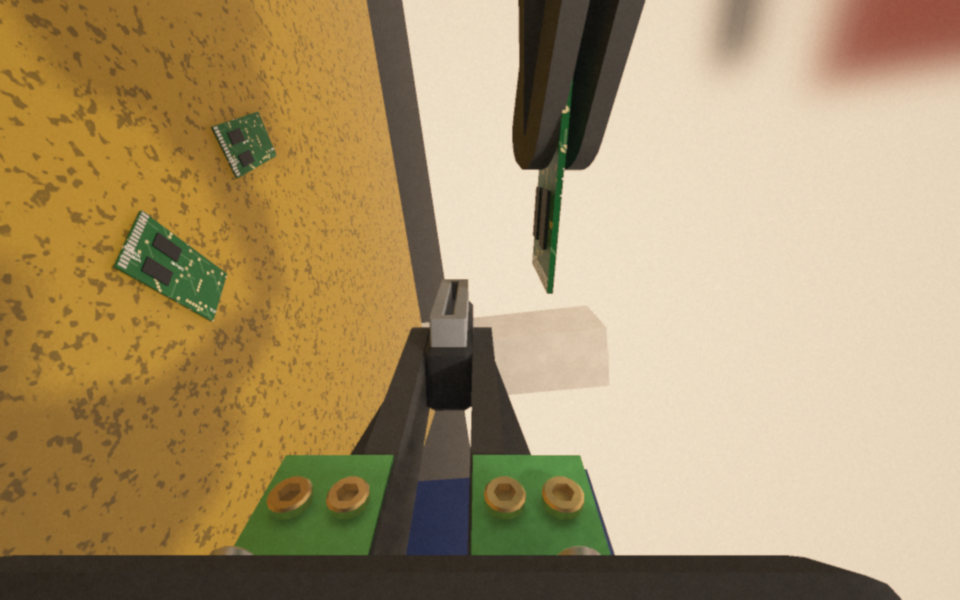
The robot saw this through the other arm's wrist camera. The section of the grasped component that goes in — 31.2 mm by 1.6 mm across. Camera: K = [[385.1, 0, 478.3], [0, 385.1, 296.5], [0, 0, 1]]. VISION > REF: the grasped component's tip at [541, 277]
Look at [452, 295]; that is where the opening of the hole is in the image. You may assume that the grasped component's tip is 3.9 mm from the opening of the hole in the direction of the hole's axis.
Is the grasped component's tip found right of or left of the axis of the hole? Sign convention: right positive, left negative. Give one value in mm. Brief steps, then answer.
Tip at [541, 277], hole at [452, 295]
Gap along the axis ≈ 3.9 mm
Pushed straight in, it lands at [540, 290]
Its miss has a component of 88.2 px right
Scale that way ≈ 3.55 px/mm
Offset = 88.2 / 3.55 = 24.8 mm
Final answer: 24.8

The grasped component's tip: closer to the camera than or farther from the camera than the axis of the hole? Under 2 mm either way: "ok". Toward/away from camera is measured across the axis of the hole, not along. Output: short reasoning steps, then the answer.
Tip at [541, 277], hole at [452, 295]
Gap along the axis ≈ 3.9 mm
Pushed straight in, it lands at [540, 290]
Its miss has a component of 6.1 px farther from the camera
Scale that way ≈ 0.97 px/mm
Offset = 6.1 / 0.97 = 6.3 mm
Final answer: farther

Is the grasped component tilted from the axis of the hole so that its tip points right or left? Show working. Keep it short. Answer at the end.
Tip at [541, 277]
20 mm back along its center line: [546, 205]
If it were straight, that would be at [544, 205]
The difference has a component of 2.1 px right
At about 3.74 px/mm, that's 2.1 / 3.74 = 0.6 mm
Its tail end leans asin(0.6 / 20) = 2° that way, so its tip points left
Final answer: left

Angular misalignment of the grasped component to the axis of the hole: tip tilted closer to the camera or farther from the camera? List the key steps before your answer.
If it were straight, the grasped component would be seen about 77° from end-on
It's seen about 75° from end-on
Its tail end leans 77 - 75 = 2° closer to the camera, so its tip points farther from the camera
Final answer: farther

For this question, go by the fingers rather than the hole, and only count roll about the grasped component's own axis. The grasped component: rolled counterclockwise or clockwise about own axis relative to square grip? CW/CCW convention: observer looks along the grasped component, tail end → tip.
clockwise

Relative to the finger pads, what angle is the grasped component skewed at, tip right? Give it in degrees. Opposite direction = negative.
-1

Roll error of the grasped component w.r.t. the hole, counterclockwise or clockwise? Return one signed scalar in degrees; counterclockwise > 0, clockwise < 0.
-1

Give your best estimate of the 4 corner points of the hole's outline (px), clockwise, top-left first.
[451, 281], [458, 281], [453, 314], [443, 314]

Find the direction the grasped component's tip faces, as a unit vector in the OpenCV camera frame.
[-0.02, 0.95, 0.32]

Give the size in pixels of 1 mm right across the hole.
3.6

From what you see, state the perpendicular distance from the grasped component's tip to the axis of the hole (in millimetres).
25.6 mm
